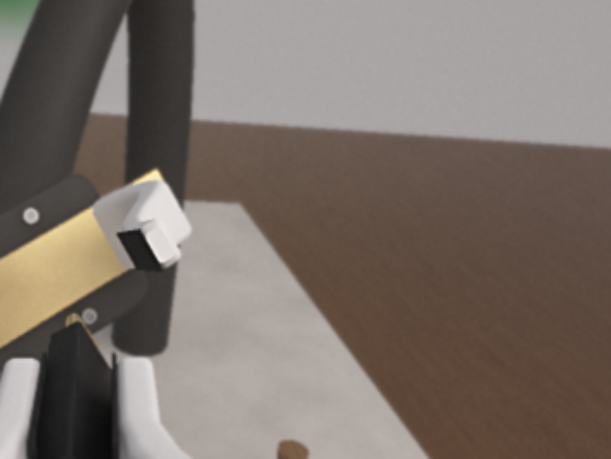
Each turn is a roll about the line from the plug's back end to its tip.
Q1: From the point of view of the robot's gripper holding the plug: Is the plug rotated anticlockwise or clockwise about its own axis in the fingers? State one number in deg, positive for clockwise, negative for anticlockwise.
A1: -30

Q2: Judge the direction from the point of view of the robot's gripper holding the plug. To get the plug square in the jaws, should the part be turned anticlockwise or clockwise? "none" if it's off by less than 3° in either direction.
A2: clockwise

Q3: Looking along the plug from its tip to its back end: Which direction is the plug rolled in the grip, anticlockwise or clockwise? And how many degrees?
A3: clockwise, 30°
